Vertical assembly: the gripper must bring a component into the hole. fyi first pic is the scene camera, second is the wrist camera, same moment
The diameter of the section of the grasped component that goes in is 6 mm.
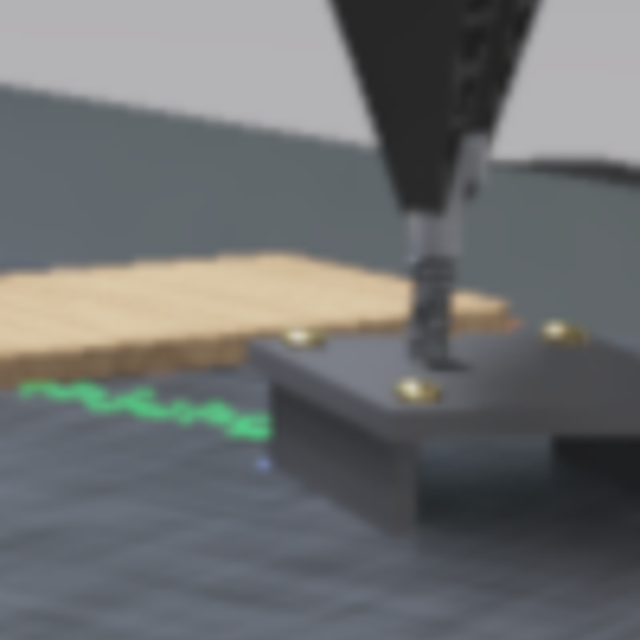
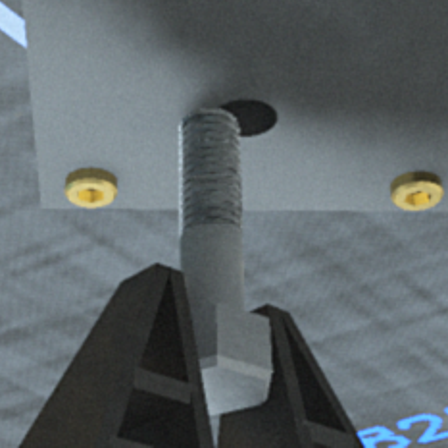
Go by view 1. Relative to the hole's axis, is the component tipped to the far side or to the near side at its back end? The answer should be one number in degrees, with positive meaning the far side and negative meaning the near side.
1

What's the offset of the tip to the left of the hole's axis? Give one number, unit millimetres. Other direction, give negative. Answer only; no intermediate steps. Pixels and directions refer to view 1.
2

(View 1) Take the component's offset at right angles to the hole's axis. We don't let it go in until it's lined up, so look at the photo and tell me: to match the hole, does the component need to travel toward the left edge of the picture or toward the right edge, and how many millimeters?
Toward the right edge, 2 mm

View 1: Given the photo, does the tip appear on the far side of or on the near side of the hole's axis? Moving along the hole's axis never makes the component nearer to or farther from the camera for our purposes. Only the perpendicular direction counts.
Far side
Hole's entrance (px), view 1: (444, 366)
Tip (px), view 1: (426, 359)
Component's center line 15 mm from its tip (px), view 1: (436, 237)
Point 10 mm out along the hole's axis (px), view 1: (448, 284)
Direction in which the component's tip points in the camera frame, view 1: [-0.06, 0.99, 0.15]
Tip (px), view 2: (209, 125)
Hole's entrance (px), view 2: (244, 118)
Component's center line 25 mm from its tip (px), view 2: (213, 363)
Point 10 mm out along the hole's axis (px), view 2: (248, 207)
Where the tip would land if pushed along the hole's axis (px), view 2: (209, 122)
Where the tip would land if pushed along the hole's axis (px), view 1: (425, 361)
